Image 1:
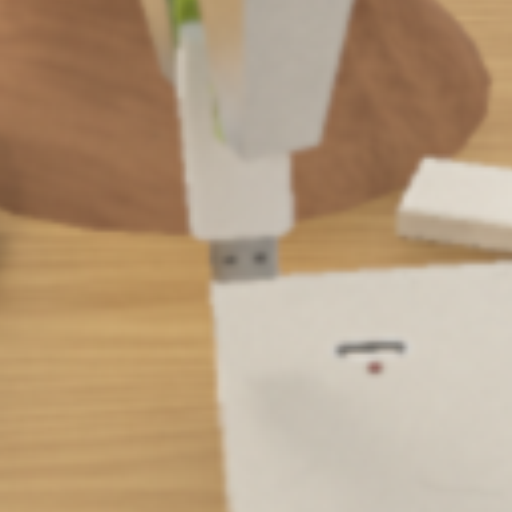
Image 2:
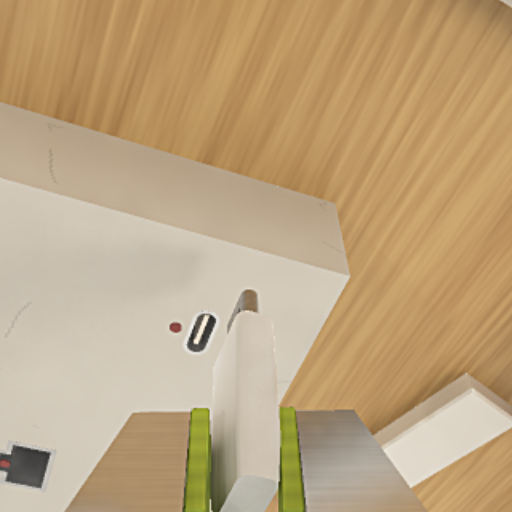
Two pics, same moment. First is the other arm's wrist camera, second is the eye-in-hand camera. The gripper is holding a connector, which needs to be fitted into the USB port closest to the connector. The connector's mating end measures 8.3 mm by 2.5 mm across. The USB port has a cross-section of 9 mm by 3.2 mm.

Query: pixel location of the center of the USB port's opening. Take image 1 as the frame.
(370, 349)
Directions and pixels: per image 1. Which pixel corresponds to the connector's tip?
(245, 277)
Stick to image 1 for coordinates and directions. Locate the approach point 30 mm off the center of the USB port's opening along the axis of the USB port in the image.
(369, 132)
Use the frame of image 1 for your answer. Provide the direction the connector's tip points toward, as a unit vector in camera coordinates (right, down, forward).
[0.01, 0.79, 0.62]
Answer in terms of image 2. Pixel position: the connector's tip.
(242, 310)
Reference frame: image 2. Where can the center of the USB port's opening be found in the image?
(201, 333)
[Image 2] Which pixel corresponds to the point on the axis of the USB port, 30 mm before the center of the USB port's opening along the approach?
(190, 486)
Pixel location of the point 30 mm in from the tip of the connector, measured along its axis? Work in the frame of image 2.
(244, 487)
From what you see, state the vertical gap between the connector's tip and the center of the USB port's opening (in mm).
10.2 mm
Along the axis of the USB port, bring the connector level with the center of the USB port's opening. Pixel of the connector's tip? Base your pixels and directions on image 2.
(242, 268)
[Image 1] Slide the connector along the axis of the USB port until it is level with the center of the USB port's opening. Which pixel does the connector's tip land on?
(249, 347)
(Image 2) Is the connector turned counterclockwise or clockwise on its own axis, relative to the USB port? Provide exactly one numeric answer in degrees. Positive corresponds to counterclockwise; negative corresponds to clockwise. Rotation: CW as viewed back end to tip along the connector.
0
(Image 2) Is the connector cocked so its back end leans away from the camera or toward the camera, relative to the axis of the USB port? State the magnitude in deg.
toward, 1 degree
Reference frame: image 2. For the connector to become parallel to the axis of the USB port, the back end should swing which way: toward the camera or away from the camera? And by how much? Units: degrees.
away, 1 degree
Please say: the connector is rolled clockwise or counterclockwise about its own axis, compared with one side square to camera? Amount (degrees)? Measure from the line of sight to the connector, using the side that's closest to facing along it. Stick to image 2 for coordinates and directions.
clockwise, 19 degrees
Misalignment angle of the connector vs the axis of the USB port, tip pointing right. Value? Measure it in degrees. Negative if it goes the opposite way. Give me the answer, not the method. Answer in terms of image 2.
0
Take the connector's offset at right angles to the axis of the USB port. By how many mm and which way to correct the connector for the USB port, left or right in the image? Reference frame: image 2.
6.2 mm left
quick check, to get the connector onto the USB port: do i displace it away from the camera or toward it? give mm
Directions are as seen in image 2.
away from the camera, 14.0 mm
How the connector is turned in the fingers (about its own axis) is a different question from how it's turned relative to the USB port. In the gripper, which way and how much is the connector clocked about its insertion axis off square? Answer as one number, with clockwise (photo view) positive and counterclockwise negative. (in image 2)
19°
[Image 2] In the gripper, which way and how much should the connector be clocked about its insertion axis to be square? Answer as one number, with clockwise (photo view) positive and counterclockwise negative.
-19°
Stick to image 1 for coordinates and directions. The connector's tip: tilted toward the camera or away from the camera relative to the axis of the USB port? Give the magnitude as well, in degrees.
0 degrees
